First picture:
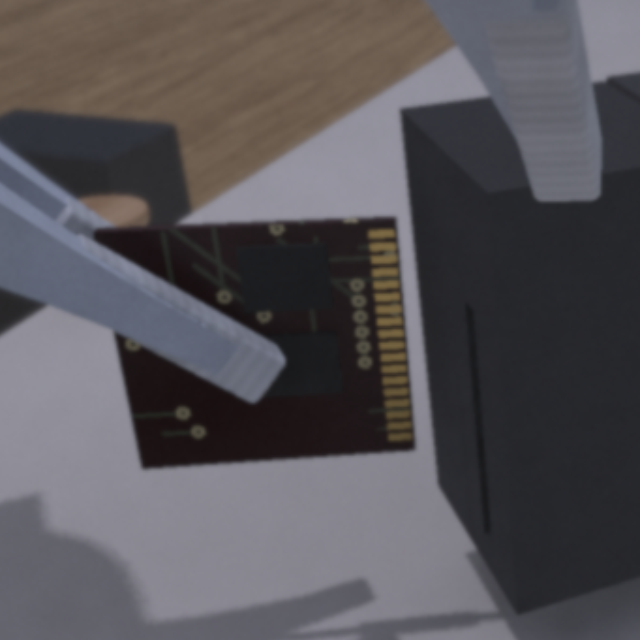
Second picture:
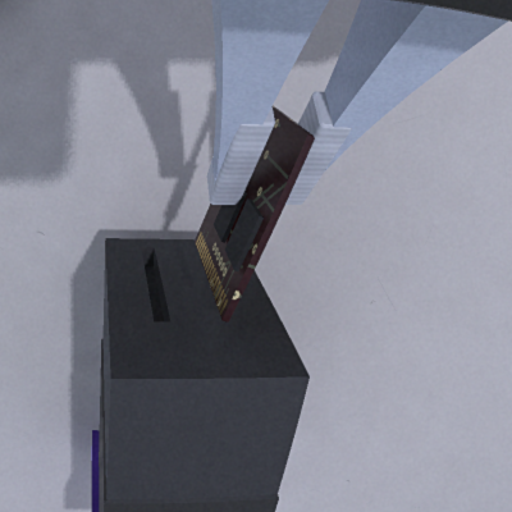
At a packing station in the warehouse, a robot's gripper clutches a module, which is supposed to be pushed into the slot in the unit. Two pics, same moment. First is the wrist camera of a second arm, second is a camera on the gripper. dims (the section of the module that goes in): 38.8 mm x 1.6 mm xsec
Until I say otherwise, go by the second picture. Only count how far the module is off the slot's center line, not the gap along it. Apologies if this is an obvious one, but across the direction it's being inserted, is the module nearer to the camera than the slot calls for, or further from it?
nearer
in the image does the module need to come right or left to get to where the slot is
left
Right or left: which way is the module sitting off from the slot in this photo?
right
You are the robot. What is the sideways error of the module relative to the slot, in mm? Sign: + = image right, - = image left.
+13.1 mm
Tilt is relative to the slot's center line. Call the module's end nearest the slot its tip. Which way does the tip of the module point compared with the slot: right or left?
Left
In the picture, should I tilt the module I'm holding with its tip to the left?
No
